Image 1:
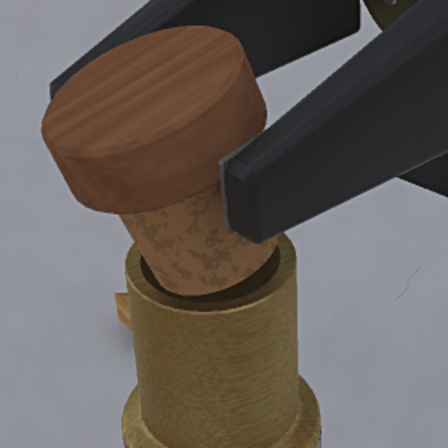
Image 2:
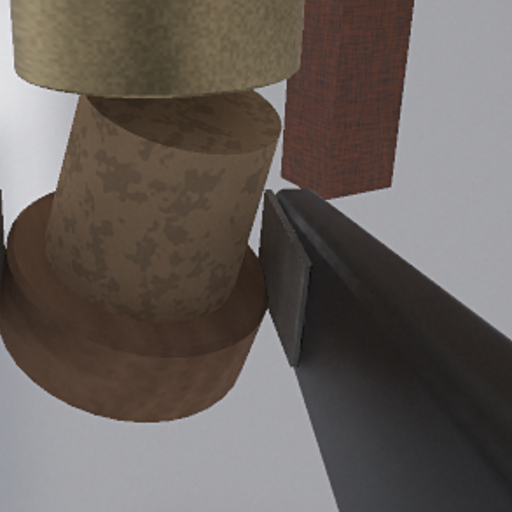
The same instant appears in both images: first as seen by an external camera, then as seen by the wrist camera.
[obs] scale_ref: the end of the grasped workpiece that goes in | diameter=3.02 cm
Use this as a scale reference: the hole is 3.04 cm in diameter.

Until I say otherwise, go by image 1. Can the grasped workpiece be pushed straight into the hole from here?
No. Swing the grasped workpiece's rear end 17.6° to the right, pivoting on its leading end. Shift the grasped workpiece 1.4 mm to the left and 4.0 mm away from the viewer. Then push it straight in.
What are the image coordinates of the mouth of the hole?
(210, 258)
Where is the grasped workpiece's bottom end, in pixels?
(216, 249)
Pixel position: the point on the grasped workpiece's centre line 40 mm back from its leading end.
(143, 95)
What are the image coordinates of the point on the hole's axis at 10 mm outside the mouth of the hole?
(207, 220)
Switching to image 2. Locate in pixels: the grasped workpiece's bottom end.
(182, 100)
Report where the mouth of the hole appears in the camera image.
(155, 66)
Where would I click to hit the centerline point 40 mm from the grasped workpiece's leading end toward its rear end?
(124, 313)
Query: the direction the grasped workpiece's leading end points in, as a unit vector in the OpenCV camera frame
[0.18, -0.81, -0.56]
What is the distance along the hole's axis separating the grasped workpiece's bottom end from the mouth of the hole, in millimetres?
5.2 mm
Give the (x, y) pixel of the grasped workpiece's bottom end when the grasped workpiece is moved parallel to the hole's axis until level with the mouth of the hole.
(183, 62)
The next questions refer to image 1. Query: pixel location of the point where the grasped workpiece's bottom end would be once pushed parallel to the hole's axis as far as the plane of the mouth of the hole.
(217, 269)
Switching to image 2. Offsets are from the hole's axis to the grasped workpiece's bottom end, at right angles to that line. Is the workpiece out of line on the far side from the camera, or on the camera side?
On the far side from the camera, 2.1 mm.
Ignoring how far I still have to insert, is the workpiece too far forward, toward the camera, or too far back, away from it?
It's too far back.
